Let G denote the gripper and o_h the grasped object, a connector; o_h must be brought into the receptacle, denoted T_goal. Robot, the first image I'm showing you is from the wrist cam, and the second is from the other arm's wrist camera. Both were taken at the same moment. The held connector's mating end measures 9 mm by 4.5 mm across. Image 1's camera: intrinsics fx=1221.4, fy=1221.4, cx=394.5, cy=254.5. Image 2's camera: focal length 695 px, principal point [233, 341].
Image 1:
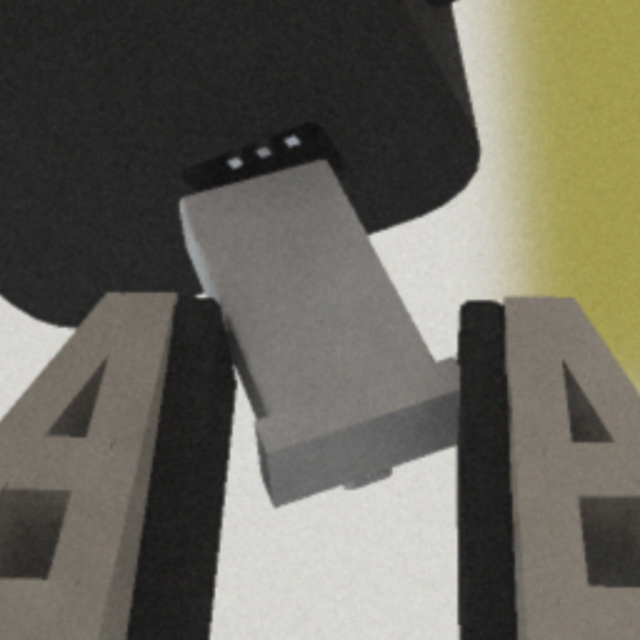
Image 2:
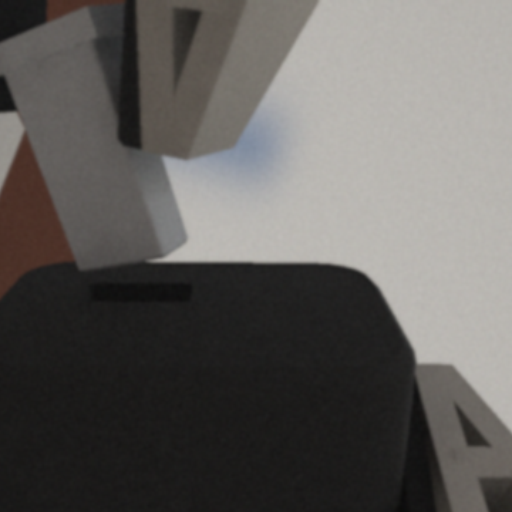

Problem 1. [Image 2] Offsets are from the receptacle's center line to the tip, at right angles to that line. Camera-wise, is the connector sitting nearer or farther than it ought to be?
nearer
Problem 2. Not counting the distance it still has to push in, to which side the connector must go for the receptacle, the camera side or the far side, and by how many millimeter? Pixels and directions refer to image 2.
To the far side, 1 mm.
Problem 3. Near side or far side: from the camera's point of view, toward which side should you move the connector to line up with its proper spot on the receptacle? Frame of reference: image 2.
Far side
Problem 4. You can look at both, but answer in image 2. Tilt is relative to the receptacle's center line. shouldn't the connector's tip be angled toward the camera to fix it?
no
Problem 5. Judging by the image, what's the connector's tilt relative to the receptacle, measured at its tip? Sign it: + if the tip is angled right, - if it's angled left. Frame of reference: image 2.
16°
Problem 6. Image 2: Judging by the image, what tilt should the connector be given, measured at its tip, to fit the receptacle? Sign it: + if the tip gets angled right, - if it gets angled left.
-16°
